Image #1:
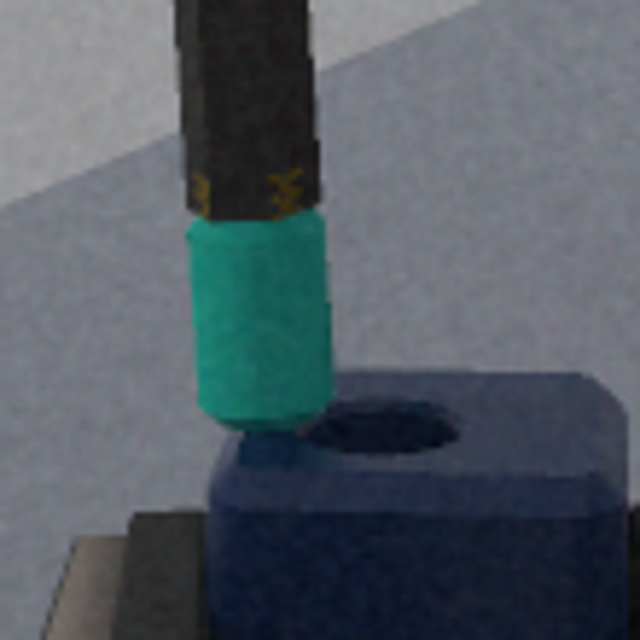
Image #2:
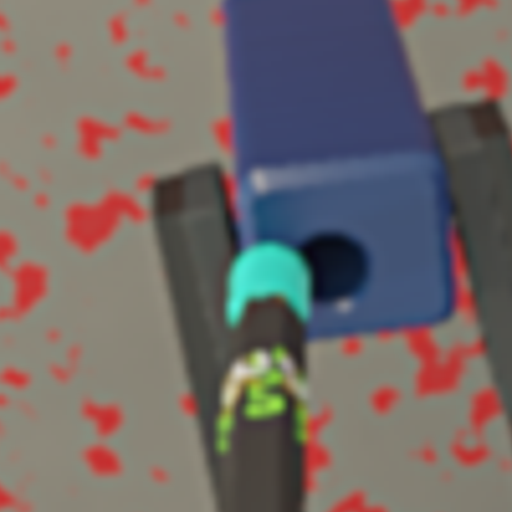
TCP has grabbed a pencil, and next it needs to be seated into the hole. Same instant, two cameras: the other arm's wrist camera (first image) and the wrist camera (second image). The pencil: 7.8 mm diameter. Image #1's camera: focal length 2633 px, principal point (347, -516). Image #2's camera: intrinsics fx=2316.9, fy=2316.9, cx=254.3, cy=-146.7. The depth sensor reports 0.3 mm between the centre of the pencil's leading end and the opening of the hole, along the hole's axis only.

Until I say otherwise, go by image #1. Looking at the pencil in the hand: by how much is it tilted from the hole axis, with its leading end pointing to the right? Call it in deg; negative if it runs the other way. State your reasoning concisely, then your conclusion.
Leading end at (268, 415)
10 mm back along its center line: (256, 236)
If it were straight, that would be at (266, 236)
The difference has a component of 10.1 px to the left
At about 17.74 px/mm, that's 10.1 / 17.74 = 0.6 mm
Its tail end leans asin(0.6 / 10) = 3° that way, so its leading end points to the right
Answer: 3
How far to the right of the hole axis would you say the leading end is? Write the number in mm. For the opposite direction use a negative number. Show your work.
Leading end at (268, 415), hole at (382, 426)
Gap along the axis ≈ 0.3 mm
Pushed straight in, it lands at (268, 421)
Its miss has a component of 113.3 px to the left
Scale that way ≈ 17.84 px/mm
Offset = 113.3 / 17.84 = 6.4 mm
Answer: -6.4
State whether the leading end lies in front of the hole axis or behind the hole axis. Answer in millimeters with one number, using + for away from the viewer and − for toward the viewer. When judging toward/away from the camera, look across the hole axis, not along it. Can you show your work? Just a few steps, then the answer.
Image #1: leading end at (268, 415), hole at (382, 426)
Image #2: leading end at (270, 276), hole at (330, 271)
Let g be the gap along the axis, d the offset away from image #1's camera, and s the offset to the right in image #1
s ≈ -6.4 mm
In image #1 it looks 0.6 mm out along the axis: 0.95 g + 0.32 d + 0.01 s = 0.6
In image #2 it looks -0.5 mm out along the axis: 0.42 g - 0.91 d - 0.06 s = -0.5
Solving: g = 0.3 mm, d = 1.1 mm
Answer: 1.1
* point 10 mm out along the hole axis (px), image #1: (379, 246)
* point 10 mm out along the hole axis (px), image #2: (336, 311)
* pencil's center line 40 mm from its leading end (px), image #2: (263, 460)
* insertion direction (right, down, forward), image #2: [-0.04, -0.24, 0.97]
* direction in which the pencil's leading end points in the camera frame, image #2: [0.02, -0.24, 0.97]
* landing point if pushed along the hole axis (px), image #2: (270, 275)
